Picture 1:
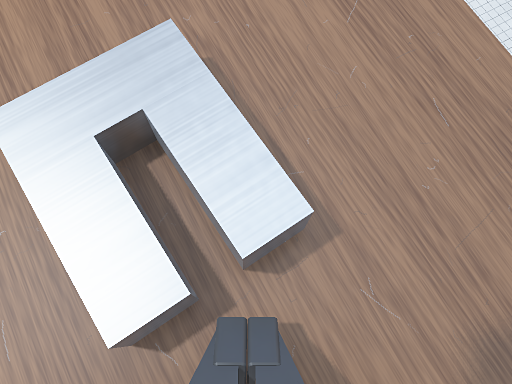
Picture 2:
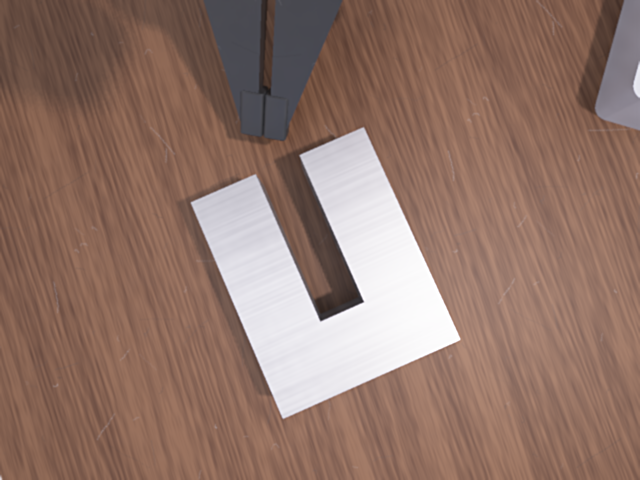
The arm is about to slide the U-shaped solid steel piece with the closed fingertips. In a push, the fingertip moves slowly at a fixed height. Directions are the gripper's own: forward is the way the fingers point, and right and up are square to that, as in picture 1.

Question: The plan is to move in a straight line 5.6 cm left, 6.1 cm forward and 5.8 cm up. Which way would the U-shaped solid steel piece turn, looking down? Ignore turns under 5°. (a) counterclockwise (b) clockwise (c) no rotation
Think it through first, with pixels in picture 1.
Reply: The push goes from [247, 327] to [102, 94].
In picture 1, it goes mostly up.
The center of mass is at [147, 168].
The push's line passes through the center of mass.
Pushing up, through the center of mass, slides it with almost no turn.
Answer: c

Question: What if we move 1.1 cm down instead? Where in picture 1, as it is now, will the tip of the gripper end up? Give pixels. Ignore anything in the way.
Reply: [247, 350]

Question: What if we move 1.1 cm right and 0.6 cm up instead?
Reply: [282, 312]
